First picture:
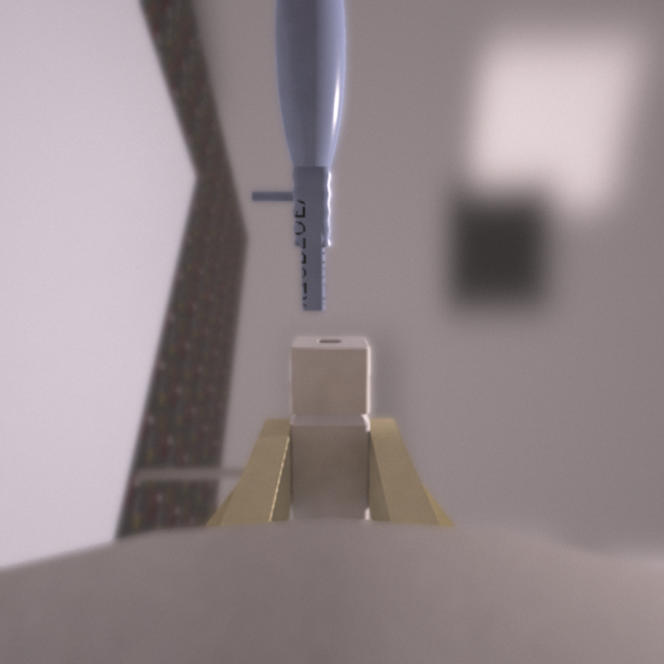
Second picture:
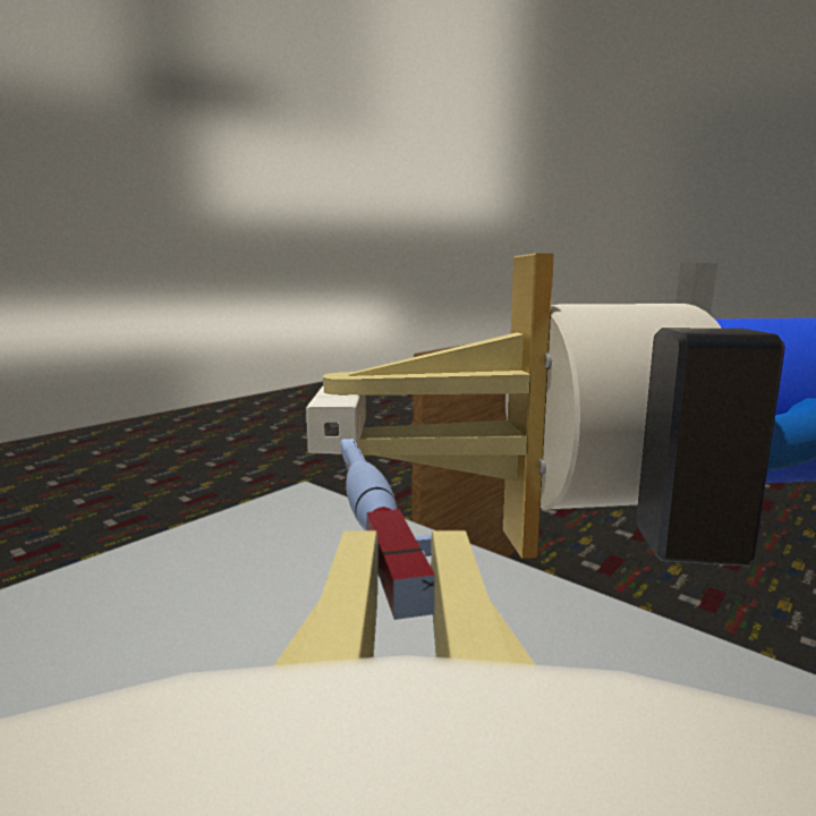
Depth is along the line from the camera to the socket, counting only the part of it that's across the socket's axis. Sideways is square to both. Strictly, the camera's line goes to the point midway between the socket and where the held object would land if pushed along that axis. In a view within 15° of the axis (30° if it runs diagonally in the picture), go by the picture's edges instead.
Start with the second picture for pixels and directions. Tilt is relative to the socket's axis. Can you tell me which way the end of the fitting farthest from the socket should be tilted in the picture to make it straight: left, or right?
Left
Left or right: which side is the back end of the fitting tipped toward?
Right
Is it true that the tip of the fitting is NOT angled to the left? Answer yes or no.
no
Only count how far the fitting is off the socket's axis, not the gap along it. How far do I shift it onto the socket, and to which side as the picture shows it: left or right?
5.8 mm to the left
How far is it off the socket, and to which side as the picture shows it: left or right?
5.8 mm to the right
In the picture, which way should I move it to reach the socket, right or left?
left
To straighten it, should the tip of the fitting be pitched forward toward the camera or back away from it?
The tip should be pitched forward toward the camera.
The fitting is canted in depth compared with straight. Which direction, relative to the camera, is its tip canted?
Away from the camera
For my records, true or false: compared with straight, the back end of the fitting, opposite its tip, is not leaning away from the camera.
True
